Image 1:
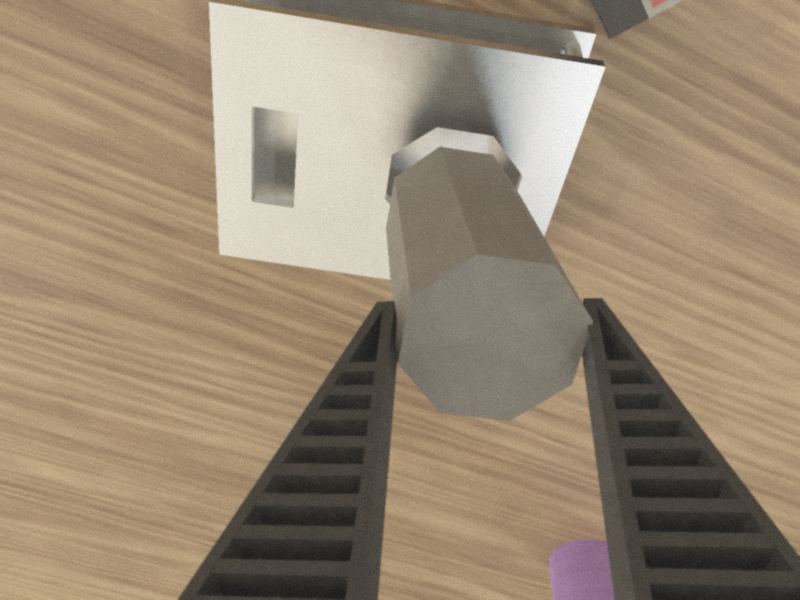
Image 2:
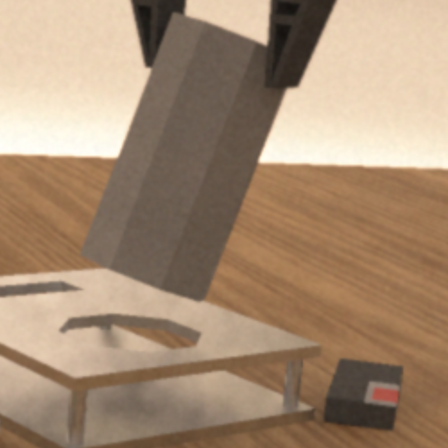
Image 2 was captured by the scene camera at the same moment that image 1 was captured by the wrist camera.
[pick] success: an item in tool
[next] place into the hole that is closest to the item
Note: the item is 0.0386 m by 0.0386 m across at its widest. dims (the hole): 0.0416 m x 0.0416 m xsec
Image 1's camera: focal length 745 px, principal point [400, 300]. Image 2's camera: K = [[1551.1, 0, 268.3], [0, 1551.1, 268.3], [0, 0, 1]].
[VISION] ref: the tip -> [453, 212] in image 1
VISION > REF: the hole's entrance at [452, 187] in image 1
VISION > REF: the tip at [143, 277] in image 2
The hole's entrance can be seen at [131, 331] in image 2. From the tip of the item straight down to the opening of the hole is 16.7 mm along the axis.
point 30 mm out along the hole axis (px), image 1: [450, 248]
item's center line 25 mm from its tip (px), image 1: [463, 245]
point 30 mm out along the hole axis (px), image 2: [139, 235]
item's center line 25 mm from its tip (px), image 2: [173, 200]
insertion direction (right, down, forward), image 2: [-0.10, 0.97, 0.20]
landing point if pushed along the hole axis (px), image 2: [138, 331]
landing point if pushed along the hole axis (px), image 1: [453, 180]
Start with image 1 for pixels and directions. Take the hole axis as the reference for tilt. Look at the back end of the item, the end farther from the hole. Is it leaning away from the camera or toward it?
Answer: Toward it
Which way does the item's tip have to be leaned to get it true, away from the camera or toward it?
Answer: Toward
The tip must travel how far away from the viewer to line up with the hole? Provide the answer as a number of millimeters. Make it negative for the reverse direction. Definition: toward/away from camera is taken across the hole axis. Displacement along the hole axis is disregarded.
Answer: +2.8
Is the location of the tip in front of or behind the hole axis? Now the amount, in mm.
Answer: in front, 2.8 mm
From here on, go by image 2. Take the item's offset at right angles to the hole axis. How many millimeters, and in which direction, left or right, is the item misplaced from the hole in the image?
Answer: 2.2 mm, right
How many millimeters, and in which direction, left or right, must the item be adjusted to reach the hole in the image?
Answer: 2.2 mm, left
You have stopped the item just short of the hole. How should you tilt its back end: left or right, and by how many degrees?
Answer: Left, 16.5°
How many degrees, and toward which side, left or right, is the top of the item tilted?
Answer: 16.5 degrees, right
